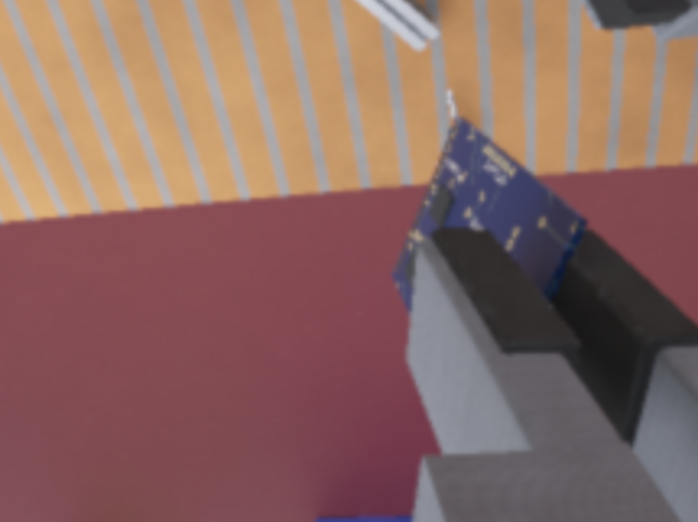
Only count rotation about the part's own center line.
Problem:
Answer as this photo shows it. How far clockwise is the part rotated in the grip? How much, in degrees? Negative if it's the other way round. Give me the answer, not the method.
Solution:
18
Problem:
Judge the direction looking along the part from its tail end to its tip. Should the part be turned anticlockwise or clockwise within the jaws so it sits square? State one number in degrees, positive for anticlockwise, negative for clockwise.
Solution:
18
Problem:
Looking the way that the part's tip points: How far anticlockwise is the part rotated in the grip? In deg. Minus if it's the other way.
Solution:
-18
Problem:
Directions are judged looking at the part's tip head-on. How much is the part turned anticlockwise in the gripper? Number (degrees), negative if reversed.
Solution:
18
